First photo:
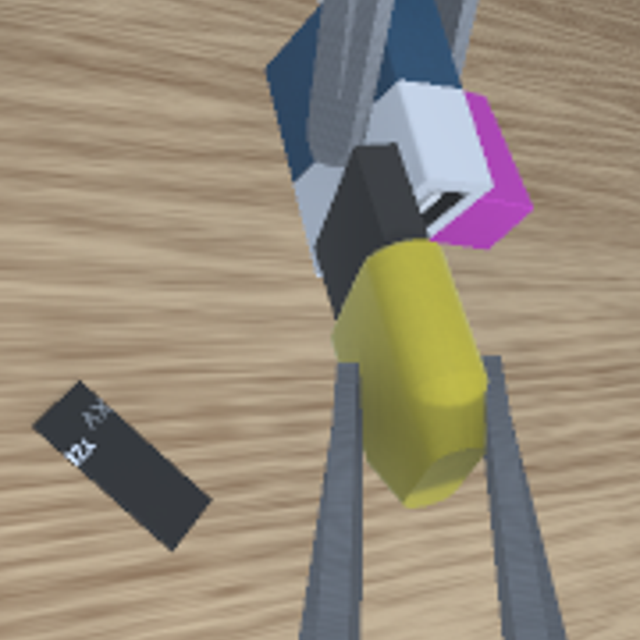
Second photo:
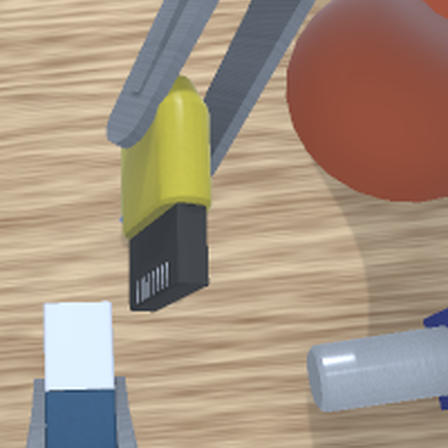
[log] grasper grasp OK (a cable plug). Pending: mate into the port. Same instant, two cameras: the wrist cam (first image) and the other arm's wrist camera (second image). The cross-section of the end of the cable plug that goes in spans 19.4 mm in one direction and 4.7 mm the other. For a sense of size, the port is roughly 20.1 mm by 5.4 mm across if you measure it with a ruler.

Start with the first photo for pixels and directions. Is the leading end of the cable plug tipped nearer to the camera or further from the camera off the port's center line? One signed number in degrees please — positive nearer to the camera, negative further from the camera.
-5

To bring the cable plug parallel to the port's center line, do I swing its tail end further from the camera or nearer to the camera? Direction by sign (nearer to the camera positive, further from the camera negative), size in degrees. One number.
-5

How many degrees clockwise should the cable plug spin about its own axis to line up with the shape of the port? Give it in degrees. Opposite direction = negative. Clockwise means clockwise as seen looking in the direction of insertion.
17

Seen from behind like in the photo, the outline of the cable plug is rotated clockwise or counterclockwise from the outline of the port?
counterclockwise

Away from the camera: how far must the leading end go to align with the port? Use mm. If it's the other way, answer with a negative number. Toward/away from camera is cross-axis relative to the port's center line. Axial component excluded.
15.7

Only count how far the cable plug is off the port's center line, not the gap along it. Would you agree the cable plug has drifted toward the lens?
Yes

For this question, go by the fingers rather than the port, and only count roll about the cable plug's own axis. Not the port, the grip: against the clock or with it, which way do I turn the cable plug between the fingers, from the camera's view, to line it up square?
against

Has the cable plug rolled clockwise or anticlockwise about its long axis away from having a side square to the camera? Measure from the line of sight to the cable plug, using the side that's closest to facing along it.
clockwise

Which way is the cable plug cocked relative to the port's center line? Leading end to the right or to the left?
left

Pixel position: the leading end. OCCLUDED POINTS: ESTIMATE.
(352, 196)

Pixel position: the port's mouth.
(401, 232)

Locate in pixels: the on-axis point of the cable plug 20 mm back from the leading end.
(405, 361)

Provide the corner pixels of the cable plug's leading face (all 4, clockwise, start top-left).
(353, 144), (396, 141), (352, 242), (312, 246)

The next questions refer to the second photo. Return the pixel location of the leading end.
(166, 299)

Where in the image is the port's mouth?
(78, 325)

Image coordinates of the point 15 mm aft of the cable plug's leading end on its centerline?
(164, 204)

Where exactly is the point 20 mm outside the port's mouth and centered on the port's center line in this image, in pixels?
(75, 210)

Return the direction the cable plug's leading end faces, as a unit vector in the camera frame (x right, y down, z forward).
[0.01, 0.98, -0.17]

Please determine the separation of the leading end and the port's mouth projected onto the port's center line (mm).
1.1 mm

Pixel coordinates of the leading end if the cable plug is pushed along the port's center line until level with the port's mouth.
(166, 306)

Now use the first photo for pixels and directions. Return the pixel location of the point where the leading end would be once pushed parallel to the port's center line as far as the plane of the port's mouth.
(350, 187)
